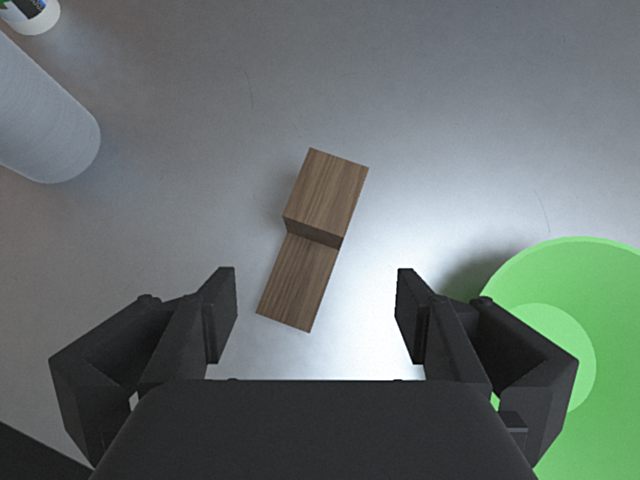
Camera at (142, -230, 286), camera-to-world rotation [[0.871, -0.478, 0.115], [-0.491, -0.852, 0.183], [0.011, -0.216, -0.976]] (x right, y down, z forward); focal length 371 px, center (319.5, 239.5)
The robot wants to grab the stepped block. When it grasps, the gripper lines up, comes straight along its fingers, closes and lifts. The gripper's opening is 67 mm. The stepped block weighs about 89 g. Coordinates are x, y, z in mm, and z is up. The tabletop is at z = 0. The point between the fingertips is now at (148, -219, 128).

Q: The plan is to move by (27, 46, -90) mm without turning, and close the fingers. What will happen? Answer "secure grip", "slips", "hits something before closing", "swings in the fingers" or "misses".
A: secure grip

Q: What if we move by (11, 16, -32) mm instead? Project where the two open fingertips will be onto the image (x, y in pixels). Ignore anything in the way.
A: (253, 258) and (383, 259)

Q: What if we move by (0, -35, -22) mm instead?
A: (280, 362) and (425, 362)

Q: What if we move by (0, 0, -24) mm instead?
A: (246, 296) and (384, 296)

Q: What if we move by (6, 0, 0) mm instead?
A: (249, 285) and (406, 285)
